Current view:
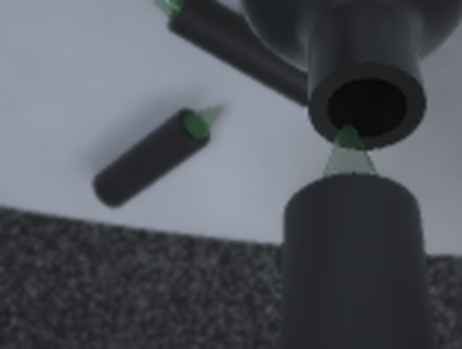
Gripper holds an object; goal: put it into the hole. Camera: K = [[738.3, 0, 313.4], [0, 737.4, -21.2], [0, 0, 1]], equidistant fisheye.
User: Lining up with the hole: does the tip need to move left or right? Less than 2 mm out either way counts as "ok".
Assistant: Right
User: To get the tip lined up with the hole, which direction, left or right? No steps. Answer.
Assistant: Right
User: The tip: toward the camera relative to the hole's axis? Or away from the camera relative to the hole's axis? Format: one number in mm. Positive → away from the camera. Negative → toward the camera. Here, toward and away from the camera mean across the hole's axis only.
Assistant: -2.9
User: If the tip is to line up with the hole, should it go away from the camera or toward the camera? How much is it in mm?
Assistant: Away, 2.9 mm
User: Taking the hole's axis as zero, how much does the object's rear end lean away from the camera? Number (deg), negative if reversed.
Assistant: 0
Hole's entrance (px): (367, 108)
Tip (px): (347, 131)
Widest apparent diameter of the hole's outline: 81 px
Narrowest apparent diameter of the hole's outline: 59 px
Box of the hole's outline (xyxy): [326, 77, 407, 137]
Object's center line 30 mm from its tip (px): (356, 311)
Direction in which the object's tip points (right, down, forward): [0.00, -0.53, 0.85]
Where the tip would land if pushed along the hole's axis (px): (345, 95)
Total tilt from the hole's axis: 0°
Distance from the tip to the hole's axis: 4.3 mm
